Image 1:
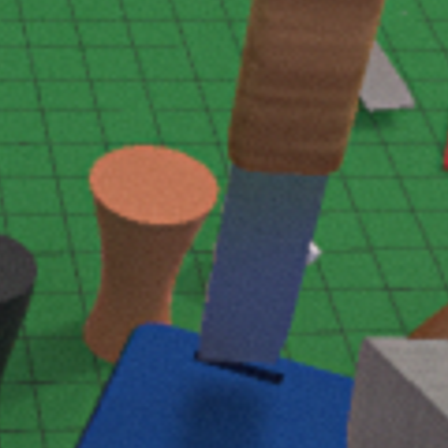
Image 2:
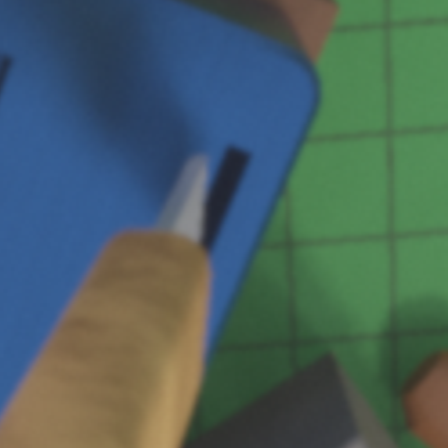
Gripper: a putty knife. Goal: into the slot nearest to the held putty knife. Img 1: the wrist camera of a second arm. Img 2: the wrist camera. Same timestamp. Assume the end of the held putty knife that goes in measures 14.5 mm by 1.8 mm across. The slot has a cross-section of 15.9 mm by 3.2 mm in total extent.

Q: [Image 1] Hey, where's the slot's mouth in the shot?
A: (238, 367)
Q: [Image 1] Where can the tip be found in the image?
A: (237, 359)
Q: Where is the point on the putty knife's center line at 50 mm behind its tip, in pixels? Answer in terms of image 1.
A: (285, 143)
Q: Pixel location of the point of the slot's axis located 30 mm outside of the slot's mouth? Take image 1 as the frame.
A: (270, 230)
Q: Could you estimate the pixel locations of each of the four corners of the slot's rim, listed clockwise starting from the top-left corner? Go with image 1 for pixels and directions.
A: (196, 348), (284, 374), (280, 386), (191, 360)
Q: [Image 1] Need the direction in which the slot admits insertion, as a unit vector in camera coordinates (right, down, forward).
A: [-0.07, 0.69, 0.72]
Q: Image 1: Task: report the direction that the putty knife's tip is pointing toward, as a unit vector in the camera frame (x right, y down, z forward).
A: [-0.02, 0.58, 0.81]
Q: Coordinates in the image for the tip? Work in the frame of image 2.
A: (197, 212)
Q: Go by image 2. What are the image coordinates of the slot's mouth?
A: (213, 213)
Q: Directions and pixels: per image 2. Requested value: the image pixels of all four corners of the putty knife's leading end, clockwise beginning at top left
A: (199, 155), (207, 156), (196, 269), (188, 268)
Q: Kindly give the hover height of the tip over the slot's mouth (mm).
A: 3.6 mm
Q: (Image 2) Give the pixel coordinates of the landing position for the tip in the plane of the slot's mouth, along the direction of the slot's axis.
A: (196, 204)
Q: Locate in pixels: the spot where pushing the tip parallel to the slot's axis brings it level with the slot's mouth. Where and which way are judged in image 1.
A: (233, 375)
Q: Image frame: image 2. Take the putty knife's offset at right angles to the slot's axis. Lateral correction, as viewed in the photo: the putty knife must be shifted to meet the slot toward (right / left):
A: Right
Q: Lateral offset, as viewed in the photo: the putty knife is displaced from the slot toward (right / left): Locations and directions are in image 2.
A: Left
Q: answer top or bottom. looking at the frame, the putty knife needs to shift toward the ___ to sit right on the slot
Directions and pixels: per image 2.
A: bottom
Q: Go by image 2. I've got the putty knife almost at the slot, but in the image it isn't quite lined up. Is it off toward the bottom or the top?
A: top
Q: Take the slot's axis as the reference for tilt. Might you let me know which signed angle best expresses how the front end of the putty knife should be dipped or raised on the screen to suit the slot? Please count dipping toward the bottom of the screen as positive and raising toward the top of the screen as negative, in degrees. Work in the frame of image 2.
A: -3°
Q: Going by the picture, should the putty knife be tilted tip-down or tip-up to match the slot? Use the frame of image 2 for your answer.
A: tip-up
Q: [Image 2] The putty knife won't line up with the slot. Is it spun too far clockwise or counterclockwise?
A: It's spun 17° too far counterclockwise.
